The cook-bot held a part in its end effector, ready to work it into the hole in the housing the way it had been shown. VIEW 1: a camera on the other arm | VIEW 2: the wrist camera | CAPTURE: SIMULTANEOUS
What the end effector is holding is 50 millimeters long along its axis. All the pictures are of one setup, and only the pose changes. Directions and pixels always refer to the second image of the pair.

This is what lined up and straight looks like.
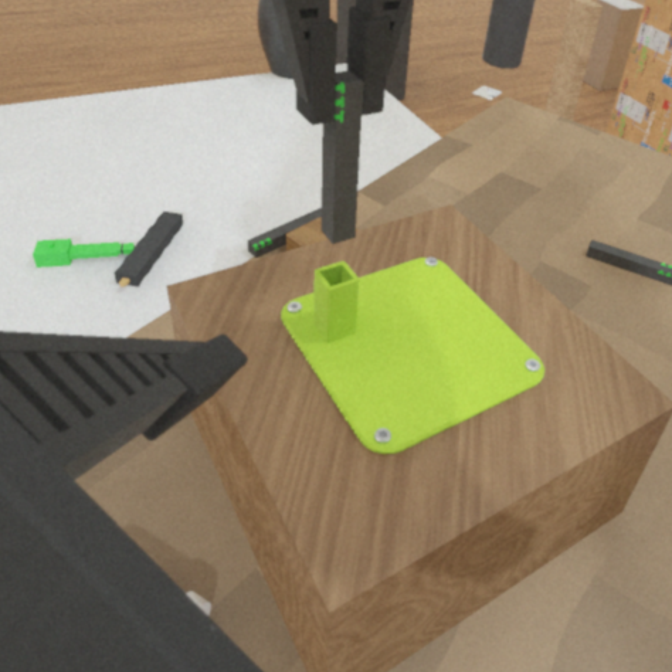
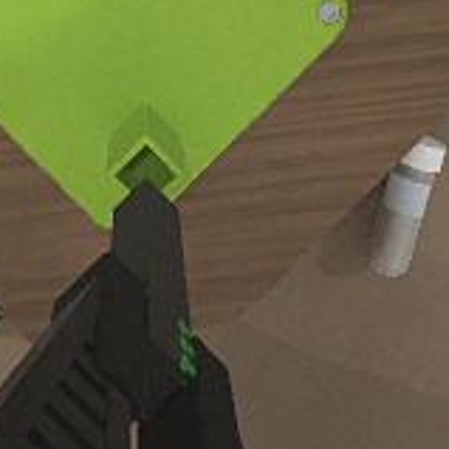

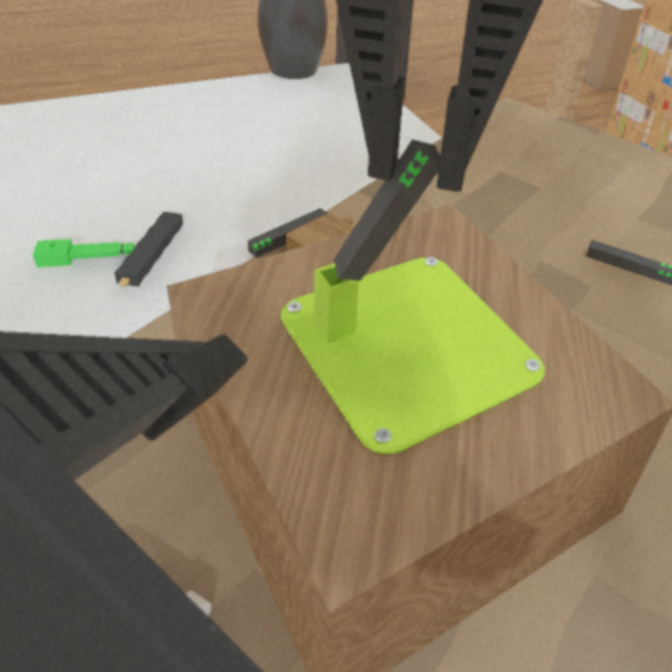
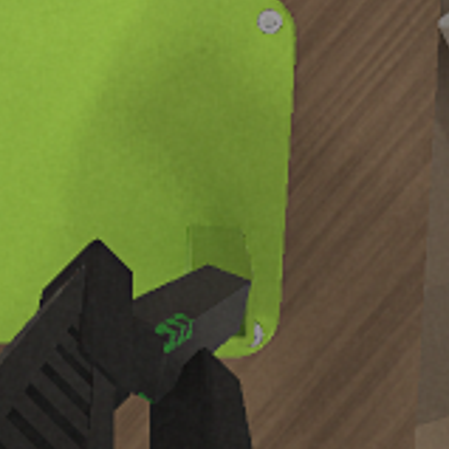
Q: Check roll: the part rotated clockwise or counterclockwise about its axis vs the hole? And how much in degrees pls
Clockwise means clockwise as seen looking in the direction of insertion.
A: clockwise, 12°
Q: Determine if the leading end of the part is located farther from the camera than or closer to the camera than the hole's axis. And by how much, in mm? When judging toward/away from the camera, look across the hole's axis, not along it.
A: closer, 5 mm
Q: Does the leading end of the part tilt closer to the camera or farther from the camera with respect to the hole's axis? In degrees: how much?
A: farther, 20°
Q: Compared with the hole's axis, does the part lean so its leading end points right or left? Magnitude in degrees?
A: right, 13°

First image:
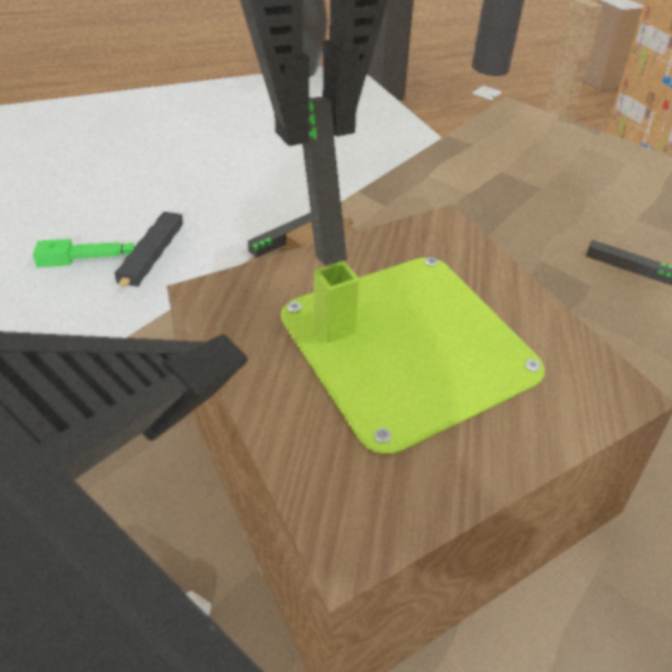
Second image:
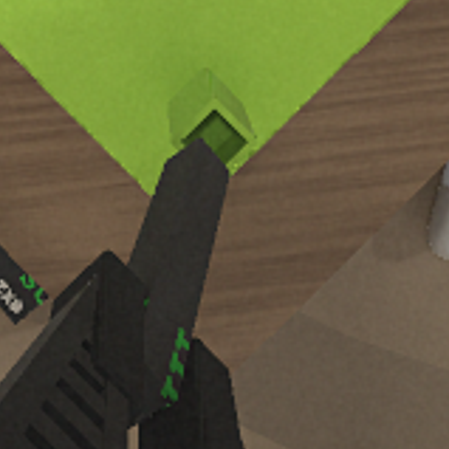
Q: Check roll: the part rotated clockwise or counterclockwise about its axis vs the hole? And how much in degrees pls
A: clockwise, 5°
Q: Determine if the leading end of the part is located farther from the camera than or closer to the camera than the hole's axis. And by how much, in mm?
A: farther, 2 mm
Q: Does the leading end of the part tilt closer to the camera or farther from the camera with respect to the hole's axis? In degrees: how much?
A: closer, 9°
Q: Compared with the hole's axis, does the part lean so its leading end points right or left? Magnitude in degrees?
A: right, 15°
